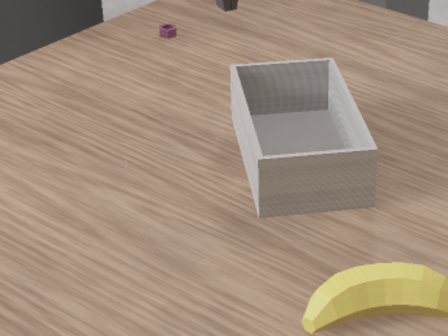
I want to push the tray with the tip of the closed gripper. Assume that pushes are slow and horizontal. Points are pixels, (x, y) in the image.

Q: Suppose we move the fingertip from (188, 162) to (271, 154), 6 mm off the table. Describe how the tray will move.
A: It slides along with almost no turn.
